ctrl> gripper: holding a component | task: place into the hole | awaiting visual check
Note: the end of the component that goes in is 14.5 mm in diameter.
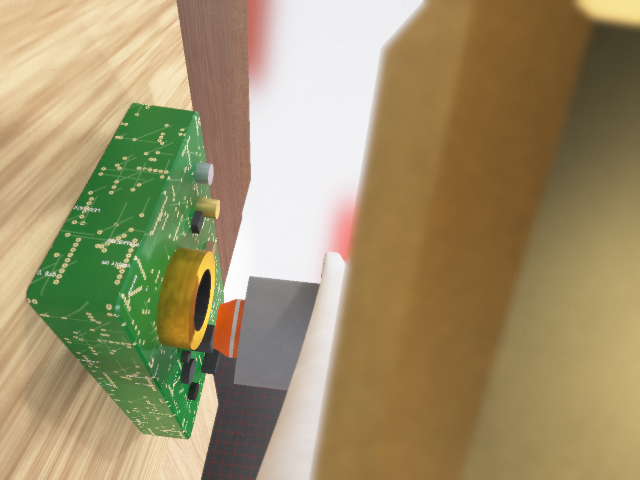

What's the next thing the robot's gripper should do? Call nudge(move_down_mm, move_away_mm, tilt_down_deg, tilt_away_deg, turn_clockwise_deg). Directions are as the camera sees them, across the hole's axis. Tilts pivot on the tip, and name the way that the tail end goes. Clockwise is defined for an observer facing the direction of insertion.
nudge(-5.9, 0.5, 1, -5, 0)
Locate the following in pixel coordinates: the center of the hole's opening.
(203, 299)
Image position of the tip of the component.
(217, 325)
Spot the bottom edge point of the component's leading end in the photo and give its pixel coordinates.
(213, 347)
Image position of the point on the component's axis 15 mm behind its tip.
(276, 332)
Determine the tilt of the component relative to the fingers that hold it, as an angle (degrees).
95
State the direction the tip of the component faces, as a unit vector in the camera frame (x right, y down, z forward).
[-0.98, -0.14, -0.11]
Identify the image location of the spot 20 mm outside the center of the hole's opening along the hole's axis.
(281, 310)
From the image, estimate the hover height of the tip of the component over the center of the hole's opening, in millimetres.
4.6
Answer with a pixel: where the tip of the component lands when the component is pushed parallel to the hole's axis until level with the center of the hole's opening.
(198, 323)
